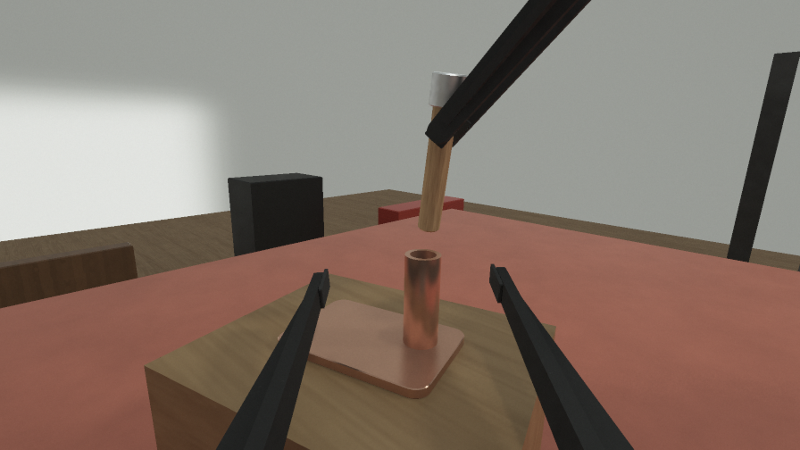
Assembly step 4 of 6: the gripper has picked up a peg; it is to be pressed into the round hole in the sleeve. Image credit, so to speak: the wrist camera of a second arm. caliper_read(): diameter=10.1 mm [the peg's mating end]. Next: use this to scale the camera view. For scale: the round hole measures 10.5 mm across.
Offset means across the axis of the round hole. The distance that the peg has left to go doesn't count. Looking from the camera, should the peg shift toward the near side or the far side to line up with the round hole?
Near side
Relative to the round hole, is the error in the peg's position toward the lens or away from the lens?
Away from the lens
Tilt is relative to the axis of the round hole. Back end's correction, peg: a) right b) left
b
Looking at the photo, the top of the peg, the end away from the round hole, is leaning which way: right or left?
right
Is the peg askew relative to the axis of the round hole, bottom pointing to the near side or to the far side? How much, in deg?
Far side, 9 degrees
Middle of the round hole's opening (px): (423, 254)
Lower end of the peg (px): (428, 228)
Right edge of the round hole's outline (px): (436, 254)
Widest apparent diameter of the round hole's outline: 27 px
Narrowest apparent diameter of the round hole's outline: 8 px
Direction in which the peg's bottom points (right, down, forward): [-0.10, 0.91, 0.40]
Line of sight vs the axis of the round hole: 72 degrees
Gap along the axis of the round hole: 3.6 mm
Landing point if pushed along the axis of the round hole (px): (428, 235)
